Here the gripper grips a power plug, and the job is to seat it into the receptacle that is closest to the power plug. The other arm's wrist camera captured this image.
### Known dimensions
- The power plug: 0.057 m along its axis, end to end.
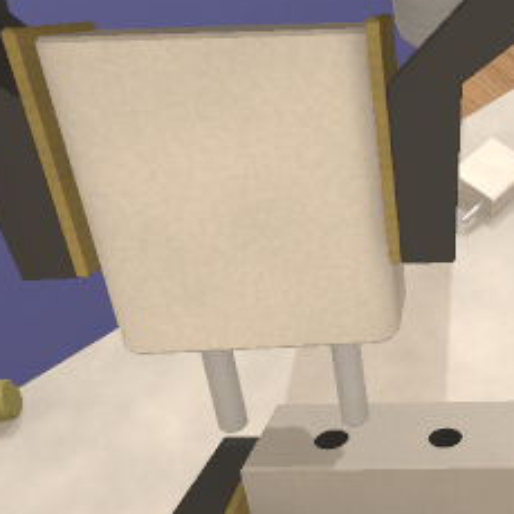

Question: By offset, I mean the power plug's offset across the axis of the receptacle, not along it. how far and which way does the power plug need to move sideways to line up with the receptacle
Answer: 14.2 mm right
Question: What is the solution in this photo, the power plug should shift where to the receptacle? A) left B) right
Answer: B
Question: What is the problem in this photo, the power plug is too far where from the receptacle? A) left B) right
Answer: A
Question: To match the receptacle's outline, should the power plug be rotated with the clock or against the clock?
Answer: with
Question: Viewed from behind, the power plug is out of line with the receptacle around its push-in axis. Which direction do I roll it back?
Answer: Clockwise
